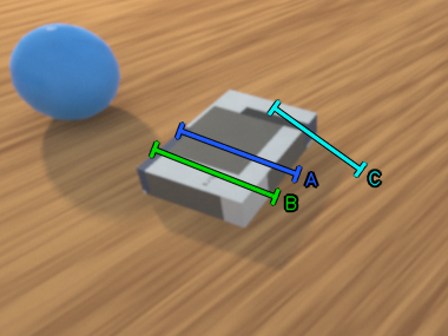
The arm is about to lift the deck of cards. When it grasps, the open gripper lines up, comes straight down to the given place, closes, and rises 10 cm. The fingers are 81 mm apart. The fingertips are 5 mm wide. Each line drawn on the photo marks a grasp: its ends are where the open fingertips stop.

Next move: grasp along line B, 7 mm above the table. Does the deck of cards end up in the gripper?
Yes.
